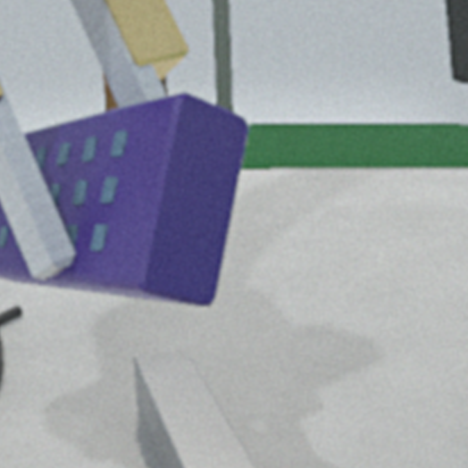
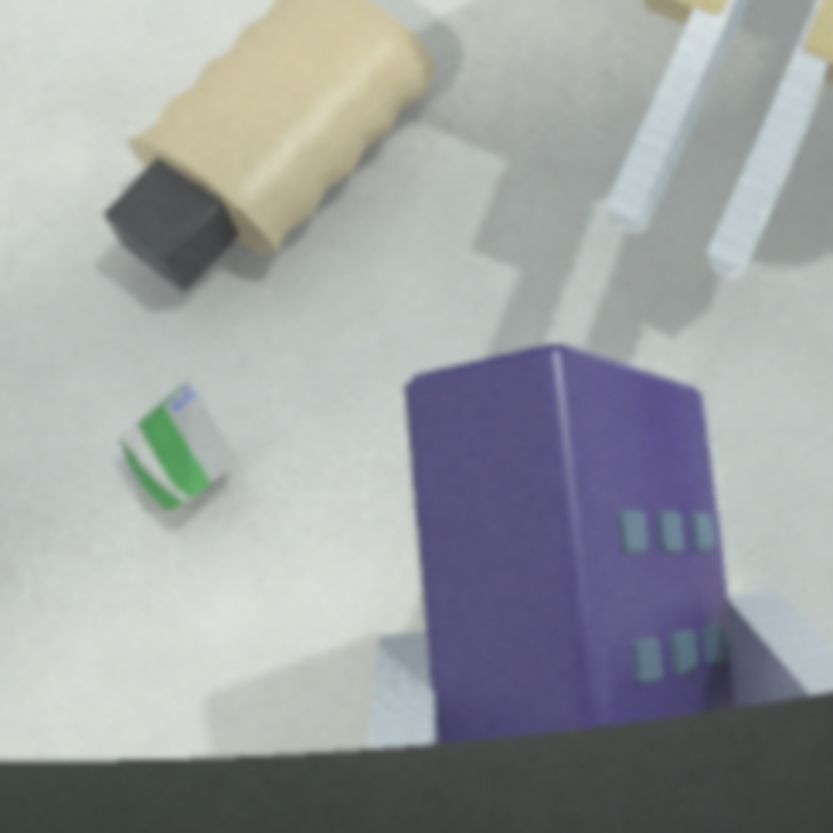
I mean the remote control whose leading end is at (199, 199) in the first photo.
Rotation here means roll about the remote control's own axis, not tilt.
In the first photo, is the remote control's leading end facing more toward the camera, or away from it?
Toward
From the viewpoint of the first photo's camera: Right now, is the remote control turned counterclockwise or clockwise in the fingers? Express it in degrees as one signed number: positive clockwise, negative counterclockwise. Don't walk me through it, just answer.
31
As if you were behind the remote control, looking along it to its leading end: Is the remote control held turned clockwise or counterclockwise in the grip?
Counterclockwise
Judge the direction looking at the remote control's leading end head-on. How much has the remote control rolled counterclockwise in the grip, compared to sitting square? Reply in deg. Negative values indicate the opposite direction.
-31
